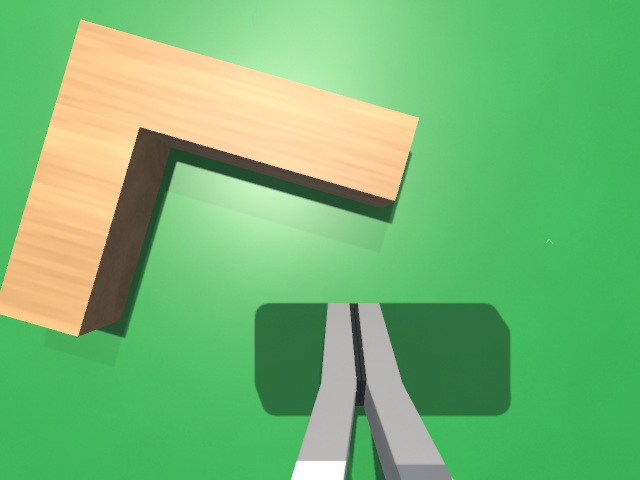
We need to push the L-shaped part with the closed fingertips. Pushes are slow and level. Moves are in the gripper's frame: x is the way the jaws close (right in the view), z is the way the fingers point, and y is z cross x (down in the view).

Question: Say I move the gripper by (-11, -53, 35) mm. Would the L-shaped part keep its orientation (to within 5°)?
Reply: No
